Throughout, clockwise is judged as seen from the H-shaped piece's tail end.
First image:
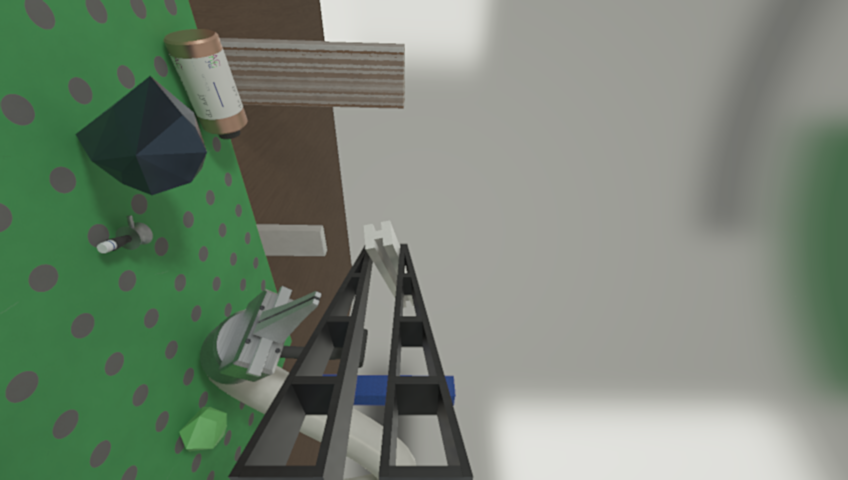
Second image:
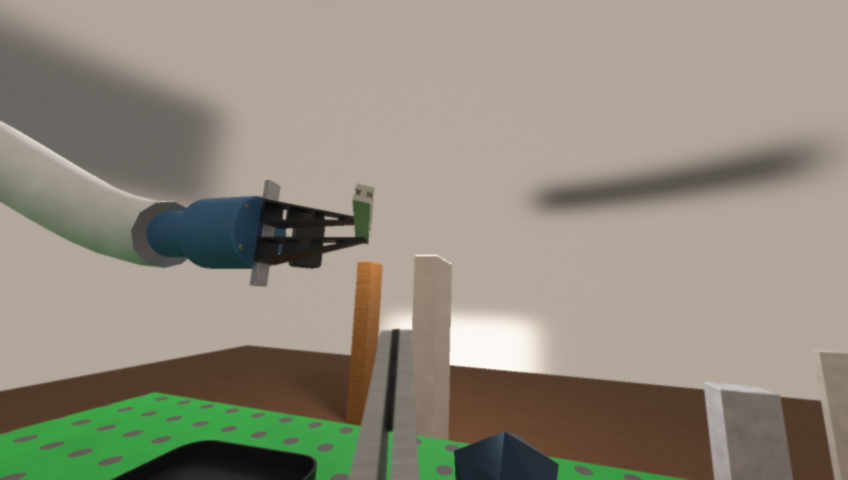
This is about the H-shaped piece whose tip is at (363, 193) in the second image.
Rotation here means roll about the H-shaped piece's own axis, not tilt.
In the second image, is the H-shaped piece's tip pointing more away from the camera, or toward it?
toward

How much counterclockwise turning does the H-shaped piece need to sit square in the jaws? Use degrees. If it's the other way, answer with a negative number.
-8.8
